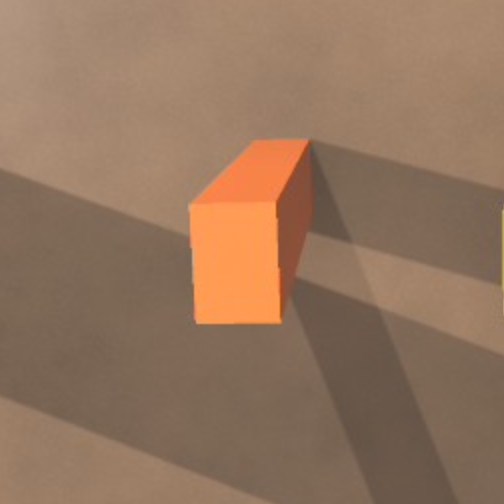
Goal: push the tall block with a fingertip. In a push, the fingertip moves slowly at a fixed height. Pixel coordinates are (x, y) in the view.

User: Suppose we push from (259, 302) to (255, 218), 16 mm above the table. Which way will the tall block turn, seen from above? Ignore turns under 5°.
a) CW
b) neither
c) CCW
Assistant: a
